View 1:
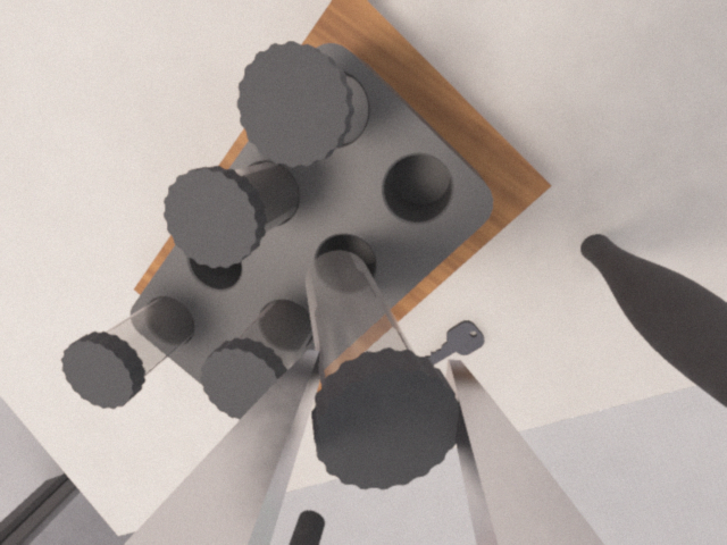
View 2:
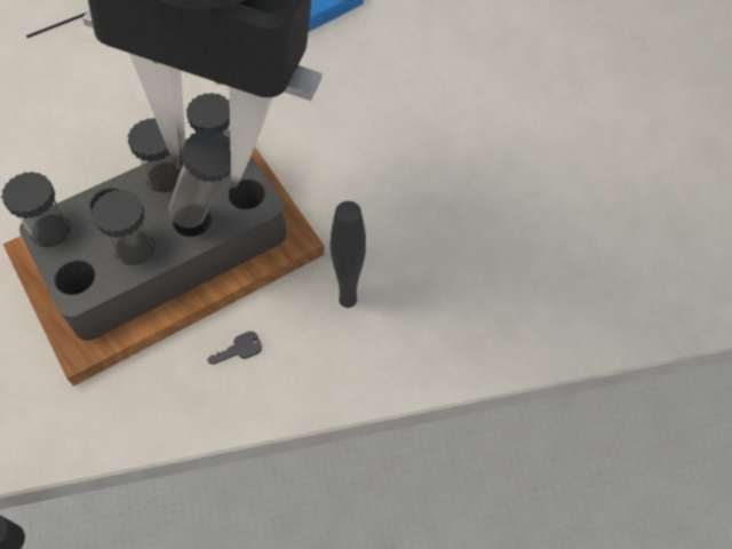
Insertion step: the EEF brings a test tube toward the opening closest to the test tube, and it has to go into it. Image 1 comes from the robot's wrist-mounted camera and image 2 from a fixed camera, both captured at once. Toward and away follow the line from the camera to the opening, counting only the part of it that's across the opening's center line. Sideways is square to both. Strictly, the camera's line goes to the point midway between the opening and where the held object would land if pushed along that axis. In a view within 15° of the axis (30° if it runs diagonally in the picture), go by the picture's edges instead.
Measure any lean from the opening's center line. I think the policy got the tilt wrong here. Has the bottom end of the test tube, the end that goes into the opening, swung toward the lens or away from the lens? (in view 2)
away
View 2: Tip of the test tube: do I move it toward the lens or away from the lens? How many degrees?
Toward the lens, 14°
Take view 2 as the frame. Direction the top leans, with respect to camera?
Toward the camera.
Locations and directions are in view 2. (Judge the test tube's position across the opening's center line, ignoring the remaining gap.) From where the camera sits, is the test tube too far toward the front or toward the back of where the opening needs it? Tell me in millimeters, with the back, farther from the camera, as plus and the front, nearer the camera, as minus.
-1 mm
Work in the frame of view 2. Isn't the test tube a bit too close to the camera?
Yes
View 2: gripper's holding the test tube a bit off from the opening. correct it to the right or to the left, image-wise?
to the right
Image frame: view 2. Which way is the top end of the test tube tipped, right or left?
It's tipped right.
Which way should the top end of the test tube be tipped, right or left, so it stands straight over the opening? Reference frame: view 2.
It should be tipped left.
